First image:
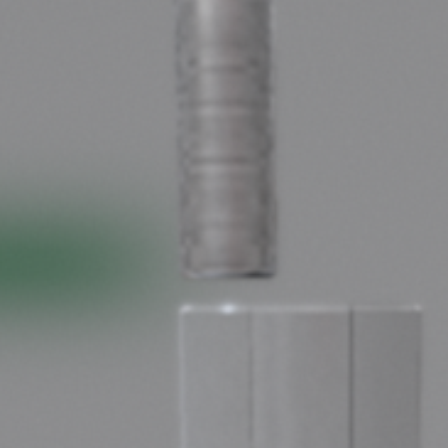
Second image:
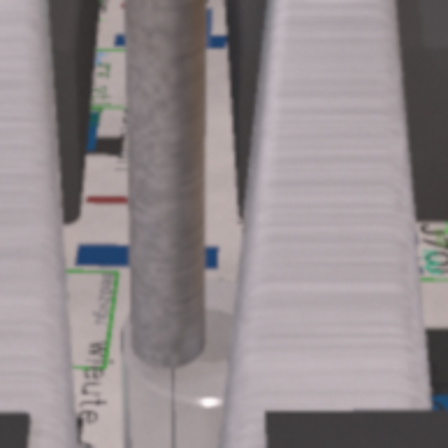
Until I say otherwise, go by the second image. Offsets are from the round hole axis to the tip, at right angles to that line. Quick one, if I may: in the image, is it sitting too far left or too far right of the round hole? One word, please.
left
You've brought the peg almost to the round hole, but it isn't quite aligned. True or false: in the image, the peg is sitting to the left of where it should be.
True
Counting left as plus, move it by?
-4.0 mm
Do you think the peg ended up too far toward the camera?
Yes
